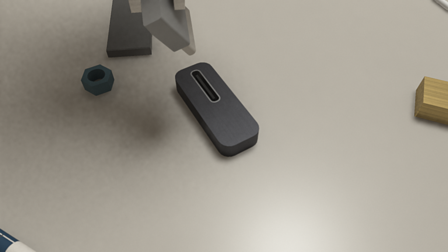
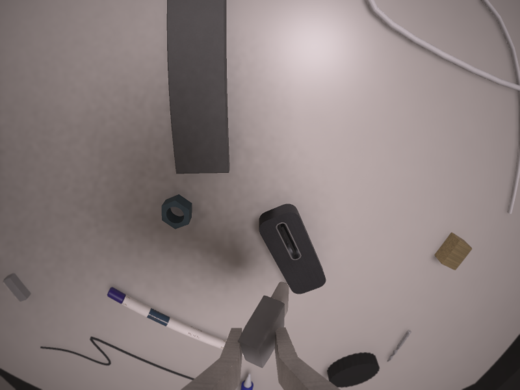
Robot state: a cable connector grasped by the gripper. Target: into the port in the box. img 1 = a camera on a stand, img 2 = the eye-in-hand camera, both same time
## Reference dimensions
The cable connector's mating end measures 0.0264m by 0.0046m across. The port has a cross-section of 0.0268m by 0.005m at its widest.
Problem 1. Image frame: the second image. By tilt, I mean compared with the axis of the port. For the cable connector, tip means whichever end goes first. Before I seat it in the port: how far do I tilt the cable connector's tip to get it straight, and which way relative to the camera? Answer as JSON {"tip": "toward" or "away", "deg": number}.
{"tip": "away", "deg": 11}
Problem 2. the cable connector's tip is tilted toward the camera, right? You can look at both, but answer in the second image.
yes
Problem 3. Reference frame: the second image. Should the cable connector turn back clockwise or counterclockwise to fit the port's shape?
counterclockwise
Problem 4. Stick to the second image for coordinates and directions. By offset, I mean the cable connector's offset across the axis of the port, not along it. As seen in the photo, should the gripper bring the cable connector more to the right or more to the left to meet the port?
It should bring it more to the right.
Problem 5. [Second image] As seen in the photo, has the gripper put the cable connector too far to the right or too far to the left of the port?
It has put it too far to the left.
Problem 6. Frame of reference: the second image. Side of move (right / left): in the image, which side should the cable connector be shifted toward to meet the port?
Right
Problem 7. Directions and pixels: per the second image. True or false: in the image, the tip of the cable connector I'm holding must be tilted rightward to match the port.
False
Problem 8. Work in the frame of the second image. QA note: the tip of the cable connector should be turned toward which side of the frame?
Left
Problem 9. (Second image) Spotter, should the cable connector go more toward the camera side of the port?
Yes
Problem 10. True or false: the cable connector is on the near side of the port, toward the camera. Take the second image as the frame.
False
